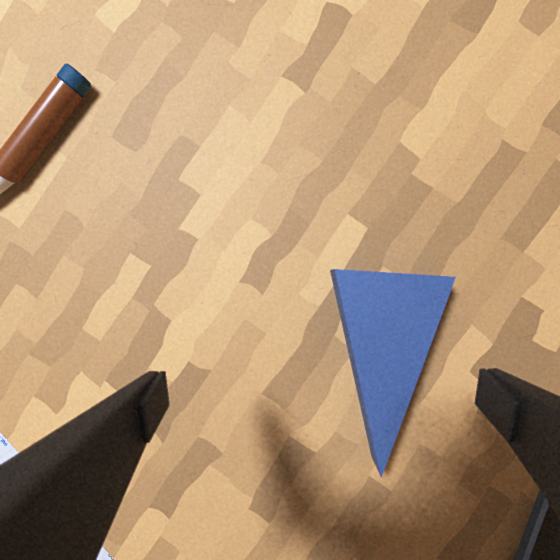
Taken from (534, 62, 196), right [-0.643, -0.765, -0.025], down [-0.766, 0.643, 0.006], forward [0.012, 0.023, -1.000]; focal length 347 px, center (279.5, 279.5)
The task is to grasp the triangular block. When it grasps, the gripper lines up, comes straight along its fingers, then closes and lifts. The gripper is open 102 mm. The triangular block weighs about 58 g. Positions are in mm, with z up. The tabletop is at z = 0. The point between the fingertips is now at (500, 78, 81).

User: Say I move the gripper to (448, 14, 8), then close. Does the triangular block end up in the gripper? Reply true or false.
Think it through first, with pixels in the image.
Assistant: Open fingertips: (366, 343) and (558, 342)
Their height above the table: 8 mm
Way in: a finger hits the triangular block at (369, 368).
Answer: false
